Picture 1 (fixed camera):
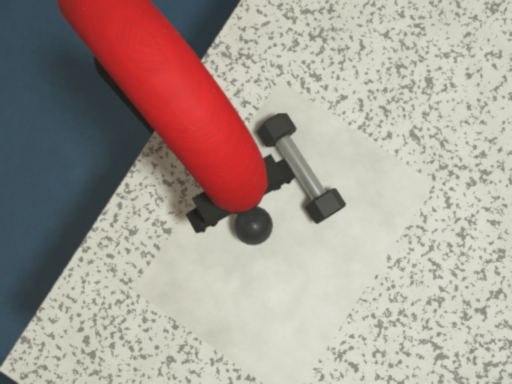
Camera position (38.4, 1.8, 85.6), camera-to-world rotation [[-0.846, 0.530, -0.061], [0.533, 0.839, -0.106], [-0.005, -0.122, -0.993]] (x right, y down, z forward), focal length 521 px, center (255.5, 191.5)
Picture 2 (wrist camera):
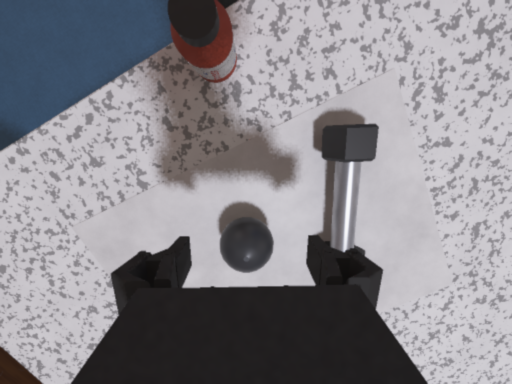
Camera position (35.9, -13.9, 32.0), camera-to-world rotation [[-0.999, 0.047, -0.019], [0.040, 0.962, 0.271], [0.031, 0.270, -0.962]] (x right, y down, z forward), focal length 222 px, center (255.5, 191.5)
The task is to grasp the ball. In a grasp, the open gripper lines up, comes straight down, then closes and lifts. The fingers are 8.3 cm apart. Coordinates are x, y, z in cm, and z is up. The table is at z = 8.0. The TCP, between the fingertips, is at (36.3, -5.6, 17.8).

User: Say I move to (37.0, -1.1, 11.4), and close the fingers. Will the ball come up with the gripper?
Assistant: Yes.

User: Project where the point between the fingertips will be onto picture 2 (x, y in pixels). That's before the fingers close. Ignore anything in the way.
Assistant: (244, 256)

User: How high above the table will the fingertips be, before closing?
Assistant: 3.4 cm

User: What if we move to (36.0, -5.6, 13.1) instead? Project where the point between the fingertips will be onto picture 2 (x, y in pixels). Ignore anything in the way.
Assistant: (252, 223)

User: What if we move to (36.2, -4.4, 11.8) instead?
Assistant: (251, 229)

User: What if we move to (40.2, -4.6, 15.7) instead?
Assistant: (201, 249)

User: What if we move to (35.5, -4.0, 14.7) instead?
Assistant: (259, 248)
